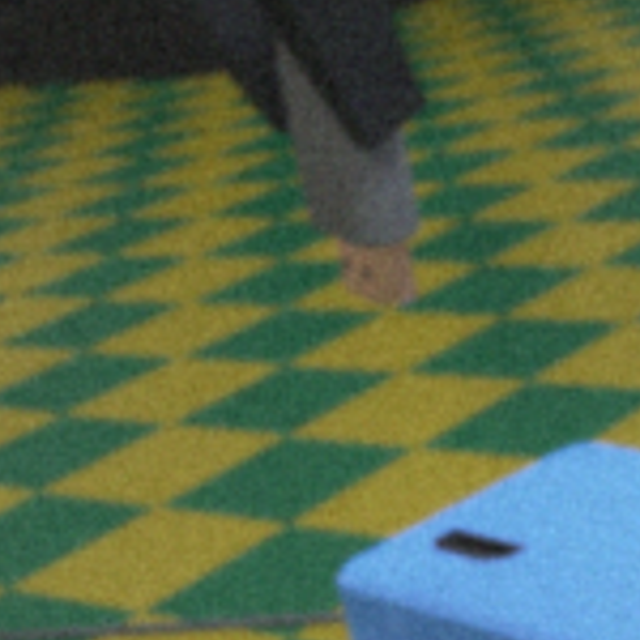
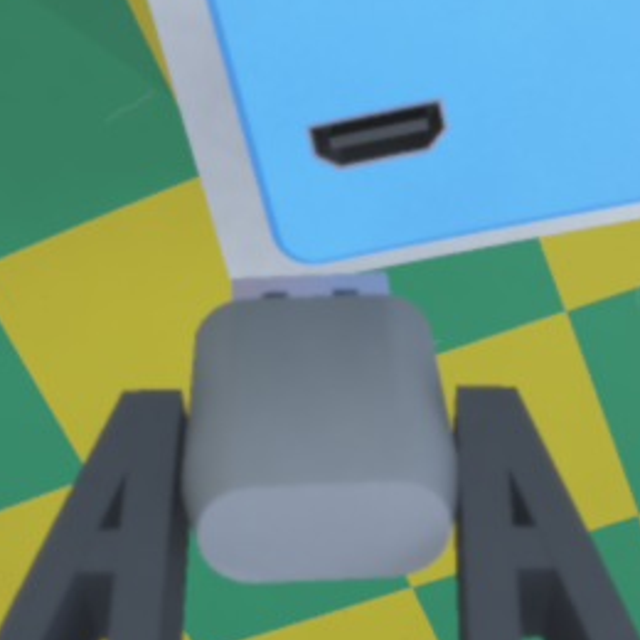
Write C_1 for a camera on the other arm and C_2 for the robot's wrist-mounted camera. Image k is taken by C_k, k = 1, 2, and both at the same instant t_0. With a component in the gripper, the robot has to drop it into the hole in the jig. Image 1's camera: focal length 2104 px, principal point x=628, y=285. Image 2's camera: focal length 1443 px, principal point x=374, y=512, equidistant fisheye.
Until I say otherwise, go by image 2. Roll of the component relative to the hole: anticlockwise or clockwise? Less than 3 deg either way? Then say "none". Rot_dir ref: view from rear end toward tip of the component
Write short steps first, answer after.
Across its tip, its midline runs from x=233, y=298 to x=386, y=292
Matched to the hole, that would run from x=235, y=313 to x=384, y=278
So it's rolled about 12° clockwise
Final answer: clockwise
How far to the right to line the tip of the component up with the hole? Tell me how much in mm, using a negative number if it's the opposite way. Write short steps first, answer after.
Tip at x=309, y=295, hole at x=379, y=136
Gap along the axis ≈ 35.4 mm
Pushed straight in, it lands at x=320, y=159
Its miss has a component of 57.5 px to the left
Scale that way ≈ 8.88 px/mm
Offset = 57.5 / 8.88 = 6.5 mm
Final answer: 6.5
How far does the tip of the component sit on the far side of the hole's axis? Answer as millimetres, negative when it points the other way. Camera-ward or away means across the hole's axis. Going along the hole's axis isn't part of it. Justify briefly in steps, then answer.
Image 2: tip at x=309, y=295, hole at x=379, y=136
Image 1: tip at x=378, y=294, hole at x=474, y=546
Let g be the gap along the axis, d the offset away from image 2's camera, and s the offset to the right in image 2
s ≈ -6.5 mm
In image 2 it looks 14.4 mm out along the axis: 0.34 g + 0.94 d + 0.05 s = 14.4
In image 1 it looks 34.6 mm out along the axis: 0.93 g - 0.14 d - 0.35 s = 34.6
Solving: g = 35.2 mm, d = 2.9 mm
Final answer: 2.9
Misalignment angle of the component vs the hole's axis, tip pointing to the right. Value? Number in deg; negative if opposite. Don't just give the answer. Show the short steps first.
Tip at x=309, y=295
30 mm back along its center line: x=320, y=475
If it were straight, that would be at x=296, y=475
The difference has a component of 24.5 px to the right
At about 13.59 px/mm, that's 24.5 / 13.59 = 1.8 mm
Its rear end leans asin(1.8 / 30) = 3° that way, so its tip points to the left
Final answer: -3
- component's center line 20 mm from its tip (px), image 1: x=349, y=147
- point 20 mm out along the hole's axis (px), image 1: x=444, y=406
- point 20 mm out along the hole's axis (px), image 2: x=380, y=203
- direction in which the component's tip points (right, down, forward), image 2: [-0.06, -0.57, 0.82]
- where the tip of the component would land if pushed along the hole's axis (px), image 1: x=433, y=541
